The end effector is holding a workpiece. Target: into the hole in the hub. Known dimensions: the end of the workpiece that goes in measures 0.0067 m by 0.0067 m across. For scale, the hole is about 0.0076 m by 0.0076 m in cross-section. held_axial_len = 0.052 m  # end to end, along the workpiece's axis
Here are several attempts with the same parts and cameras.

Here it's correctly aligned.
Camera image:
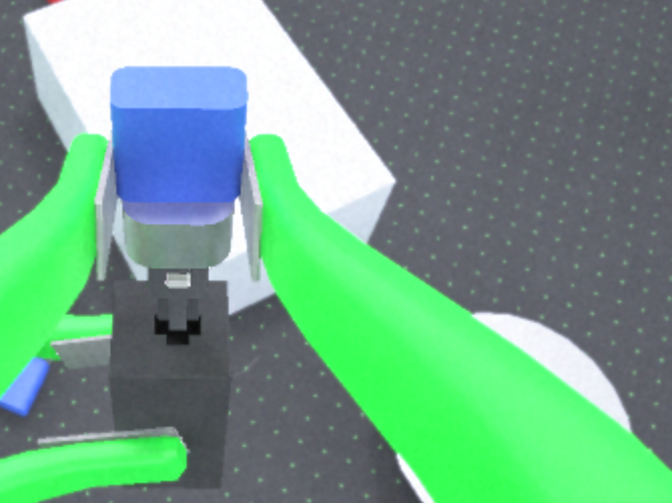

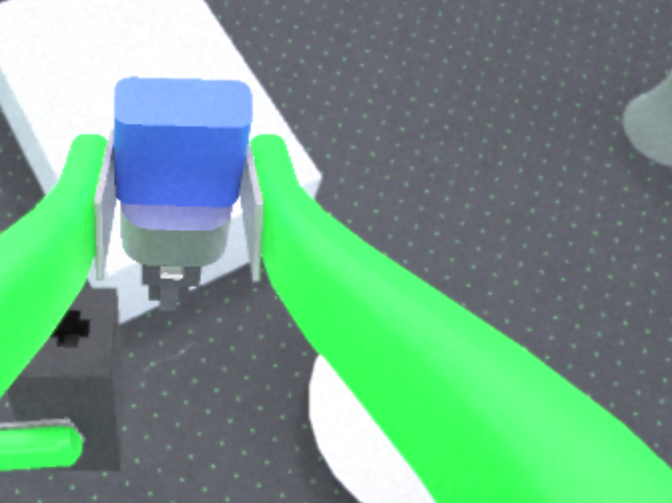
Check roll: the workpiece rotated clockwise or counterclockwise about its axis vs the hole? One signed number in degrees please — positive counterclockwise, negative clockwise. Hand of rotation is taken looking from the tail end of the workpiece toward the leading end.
0
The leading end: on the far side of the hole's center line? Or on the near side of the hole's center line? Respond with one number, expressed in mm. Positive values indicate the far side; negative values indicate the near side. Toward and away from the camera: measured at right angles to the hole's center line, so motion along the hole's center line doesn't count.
-6

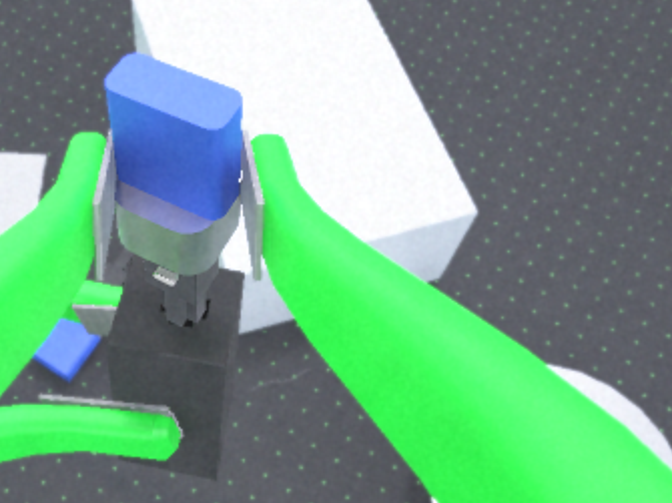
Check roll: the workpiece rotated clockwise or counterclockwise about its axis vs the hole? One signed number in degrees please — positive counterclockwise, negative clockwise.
-18
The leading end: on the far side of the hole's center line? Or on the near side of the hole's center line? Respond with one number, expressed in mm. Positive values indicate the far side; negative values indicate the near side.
-1

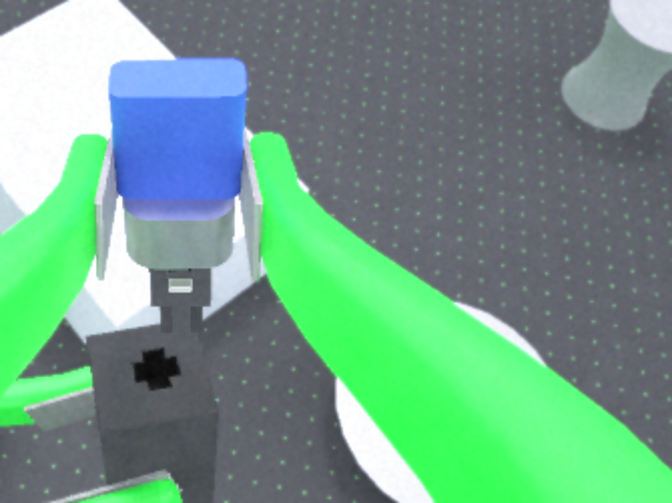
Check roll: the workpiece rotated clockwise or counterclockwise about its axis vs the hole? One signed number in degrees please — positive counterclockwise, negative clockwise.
-11
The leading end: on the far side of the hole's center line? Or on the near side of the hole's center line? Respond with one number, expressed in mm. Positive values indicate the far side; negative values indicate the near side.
1

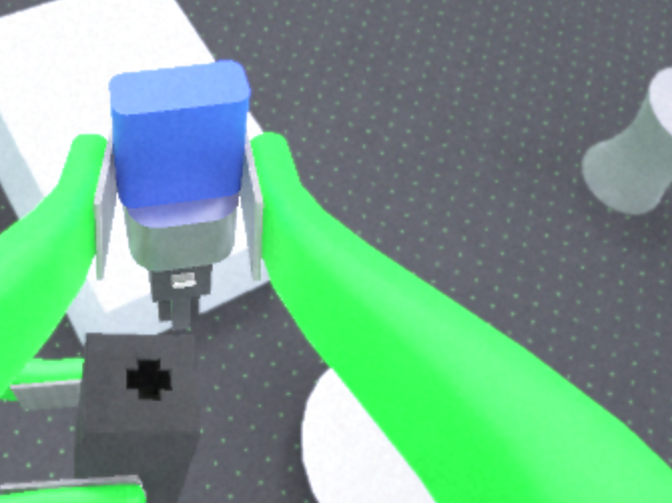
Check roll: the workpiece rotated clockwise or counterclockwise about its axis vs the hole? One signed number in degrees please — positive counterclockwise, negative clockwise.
7
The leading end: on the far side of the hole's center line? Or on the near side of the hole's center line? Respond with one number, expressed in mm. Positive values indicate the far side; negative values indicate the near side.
5

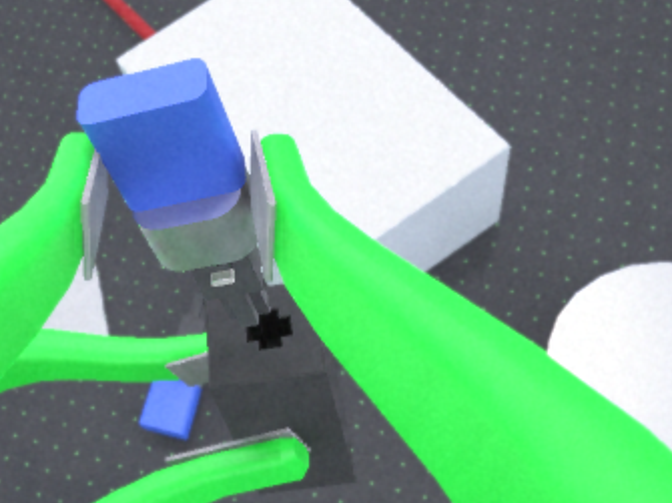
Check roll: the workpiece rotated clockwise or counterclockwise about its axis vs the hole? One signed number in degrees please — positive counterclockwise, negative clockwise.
-2
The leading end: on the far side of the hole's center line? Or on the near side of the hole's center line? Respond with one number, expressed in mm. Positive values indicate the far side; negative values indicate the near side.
-2

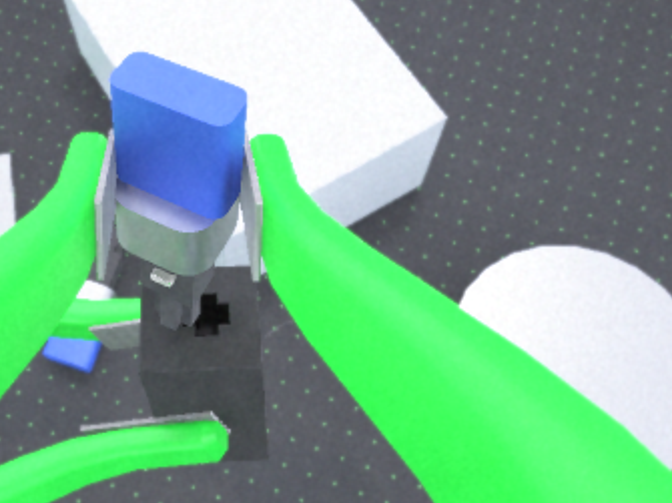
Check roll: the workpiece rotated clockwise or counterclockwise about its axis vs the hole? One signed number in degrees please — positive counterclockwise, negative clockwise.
-29

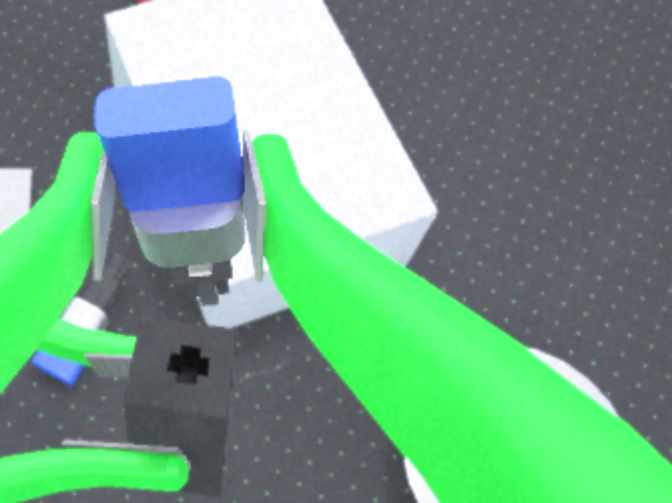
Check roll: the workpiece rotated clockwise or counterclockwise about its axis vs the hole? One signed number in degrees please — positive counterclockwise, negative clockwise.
10
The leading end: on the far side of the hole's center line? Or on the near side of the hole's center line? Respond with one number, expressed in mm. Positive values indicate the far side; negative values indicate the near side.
0
